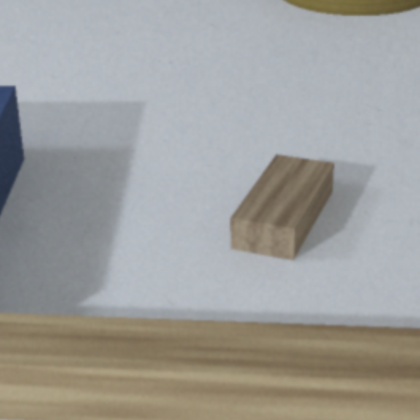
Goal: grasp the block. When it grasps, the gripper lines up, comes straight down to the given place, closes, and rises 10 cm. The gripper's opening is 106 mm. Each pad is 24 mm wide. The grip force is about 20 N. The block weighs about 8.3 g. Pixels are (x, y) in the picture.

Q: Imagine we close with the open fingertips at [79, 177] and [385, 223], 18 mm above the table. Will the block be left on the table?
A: Yes
